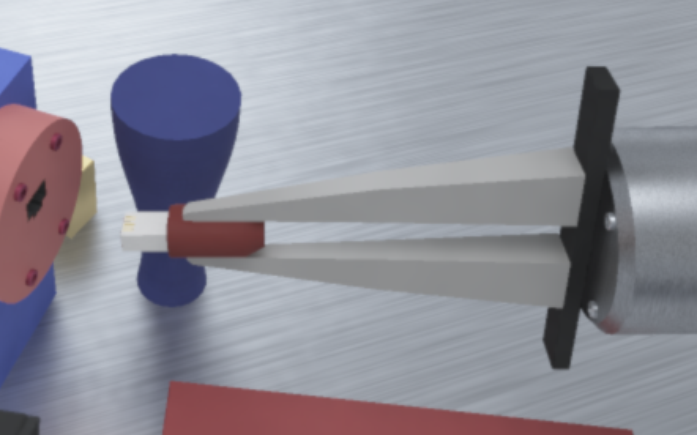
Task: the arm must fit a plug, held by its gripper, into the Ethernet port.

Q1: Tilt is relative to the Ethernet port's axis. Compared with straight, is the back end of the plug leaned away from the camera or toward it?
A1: Away from the camera

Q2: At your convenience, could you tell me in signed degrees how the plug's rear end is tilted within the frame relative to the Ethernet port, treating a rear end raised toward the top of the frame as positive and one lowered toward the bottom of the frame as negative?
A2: +17°

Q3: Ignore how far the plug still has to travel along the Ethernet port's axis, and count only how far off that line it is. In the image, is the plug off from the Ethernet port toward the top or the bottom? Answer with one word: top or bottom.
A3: bottom

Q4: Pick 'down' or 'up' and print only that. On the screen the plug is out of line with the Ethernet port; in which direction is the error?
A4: down
